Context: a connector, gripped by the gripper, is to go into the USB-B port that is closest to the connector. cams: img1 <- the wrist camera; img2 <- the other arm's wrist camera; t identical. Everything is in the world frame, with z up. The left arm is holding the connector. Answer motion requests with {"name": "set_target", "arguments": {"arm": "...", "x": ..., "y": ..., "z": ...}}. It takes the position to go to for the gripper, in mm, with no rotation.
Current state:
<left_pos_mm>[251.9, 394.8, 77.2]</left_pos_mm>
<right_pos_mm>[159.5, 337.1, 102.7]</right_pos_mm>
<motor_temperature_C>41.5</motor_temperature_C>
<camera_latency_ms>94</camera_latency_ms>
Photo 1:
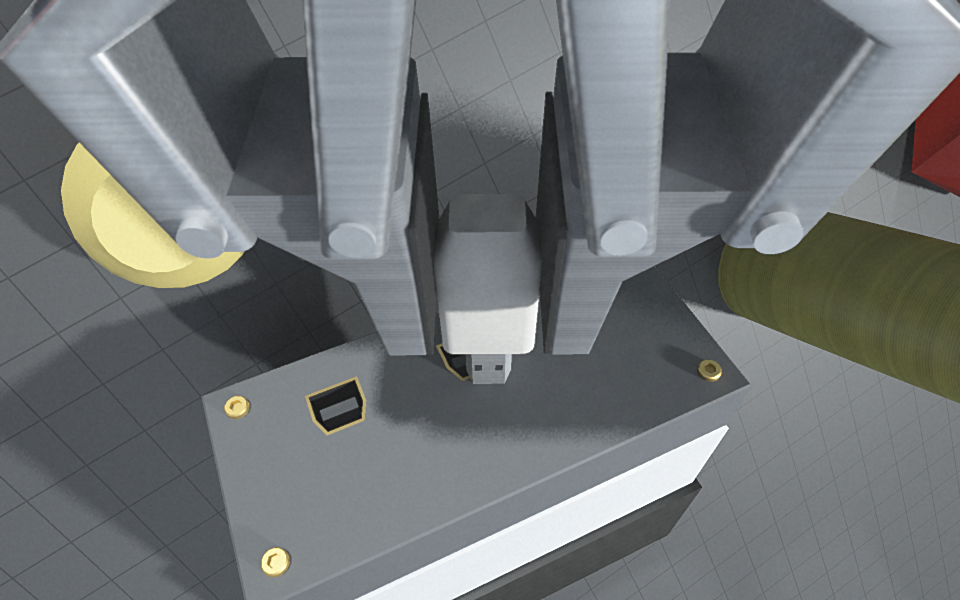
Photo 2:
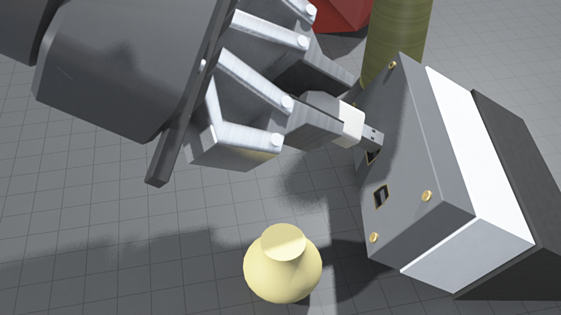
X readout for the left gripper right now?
251.9

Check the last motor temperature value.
41.5 C
